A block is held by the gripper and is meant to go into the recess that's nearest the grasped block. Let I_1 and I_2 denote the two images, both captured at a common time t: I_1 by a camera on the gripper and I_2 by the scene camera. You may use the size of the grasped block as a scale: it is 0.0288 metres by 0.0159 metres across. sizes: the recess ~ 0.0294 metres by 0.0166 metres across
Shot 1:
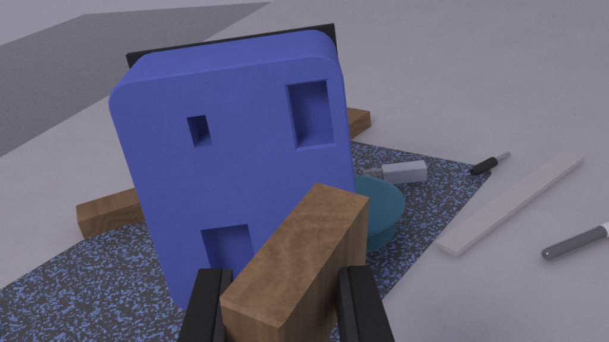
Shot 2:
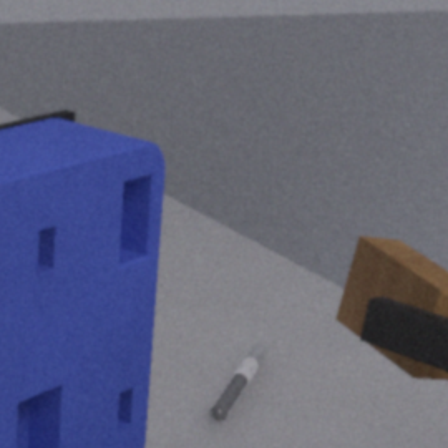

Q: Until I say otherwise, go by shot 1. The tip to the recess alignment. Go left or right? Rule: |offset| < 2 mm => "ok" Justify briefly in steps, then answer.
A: Tip at (342, 227), recess at (311, 116)
Gap along the axis ≈ 88.4 mm
Pushed straight in, it lands at (325, 113)
Its miss has a component of 14.3 px right
Scale that way ≈ 2.31 px/mm
Offset = 14.3 / 2.31 = 6.2 mm
Answer: left
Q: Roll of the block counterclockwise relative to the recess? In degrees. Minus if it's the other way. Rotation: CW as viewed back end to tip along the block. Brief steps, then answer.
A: Across its tip, its midline runs from (320, 221) to (365, 234)
Matched to the recess, that would run from (321, 223) to (365, 232)
So it's rolled about 8° clockwise
Answer: -8
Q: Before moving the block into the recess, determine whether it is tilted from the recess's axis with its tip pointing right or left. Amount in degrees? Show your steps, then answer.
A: Tip at (342, 227)
30 mm back along its center line: (294, 297)
If it were straight, that would be at (352, 297)
The difference has a component of 59.0 px left
At about 4.07 px/mm, that's 59.0 / 4.07 = 14.5 mm
Its back end leans asin(14.5 / 30) = 29° that way, so its tip points right
Answer: right, 29°
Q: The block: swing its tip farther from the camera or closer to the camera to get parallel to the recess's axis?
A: farther
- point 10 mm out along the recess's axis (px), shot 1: (312, 125)
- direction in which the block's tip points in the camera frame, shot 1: [0.46, -0.51, 0.73]
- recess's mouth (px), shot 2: (137, 220)
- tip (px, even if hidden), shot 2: (365, 278)
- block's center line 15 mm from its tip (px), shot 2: (390, 295)
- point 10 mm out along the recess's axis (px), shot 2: (160, 227)
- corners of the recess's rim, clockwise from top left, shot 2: (125, 183), (154, 175), (148, 256), (120, 266)
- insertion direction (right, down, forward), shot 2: [-0.82, -0.30, 0.48]
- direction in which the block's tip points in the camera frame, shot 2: [-0.44, -0.45, 0.78]
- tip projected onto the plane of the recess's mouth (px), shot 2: (148, 216)
